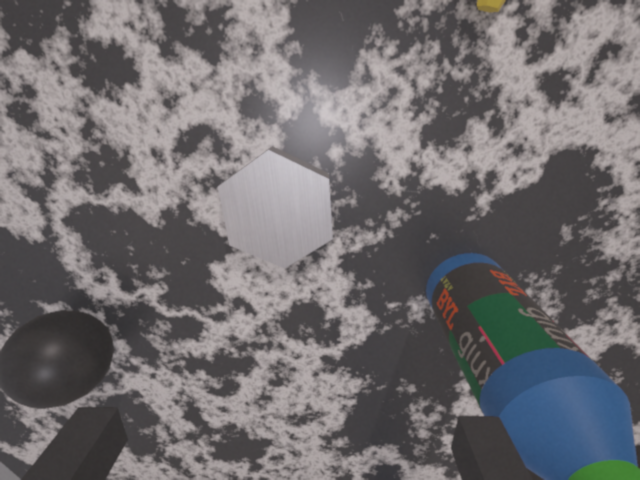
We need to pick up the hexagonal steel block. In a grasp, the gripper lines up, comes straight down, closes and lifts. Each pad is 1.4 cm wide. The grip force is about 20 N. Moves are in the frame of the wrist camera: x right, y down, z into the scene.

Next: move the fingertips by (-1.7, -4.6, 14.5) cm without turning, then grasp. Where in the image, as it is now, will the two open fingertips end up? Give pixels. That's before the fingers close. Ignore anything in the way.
(217, 251) and (350, 253)

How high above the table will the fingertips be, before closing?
0.8 cm

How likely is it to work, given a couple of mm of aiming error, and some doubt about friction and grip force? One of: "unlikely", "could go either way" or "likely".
unlikely

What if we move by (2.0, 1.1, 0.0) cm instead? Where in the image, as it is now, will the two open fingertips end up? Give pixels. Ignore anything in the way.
(191, 455) and (519, 464)

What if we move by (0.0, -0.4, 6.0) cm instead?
(198, 343) and (402, 347)

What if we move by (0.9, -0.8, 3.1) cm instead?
(194, 357) and (444, 362)

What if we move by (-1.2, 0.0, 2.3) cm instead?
(128, 387) and (394, 393)

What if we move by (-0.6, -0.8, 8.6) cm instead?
(204, 321) and (380, 325)

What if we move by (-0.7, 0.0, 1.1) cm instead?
(124, 401) and (417, 408)

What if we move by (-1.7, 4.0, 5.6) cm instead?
(158, 441) and (366, 447)
